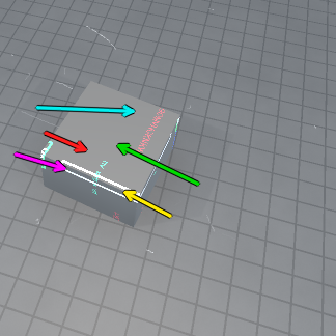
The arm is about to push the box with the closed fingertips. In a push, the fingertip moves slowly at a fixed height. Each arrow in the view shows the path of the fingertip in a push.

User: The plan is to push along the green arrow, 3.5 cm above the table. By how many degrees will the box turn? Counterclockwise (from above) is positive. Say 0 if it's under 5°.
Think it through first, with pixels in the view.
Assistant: The push goes from (197, 183) to (119, 145).
In the view, it goes mostly left.
The center of mass is at (111, 150). Projected to the push's height, it's at (111, 142).
The push's line passes through the center of mass.
Pushing left, through the center of mass, slides it with almost no turn.
Answer: 0
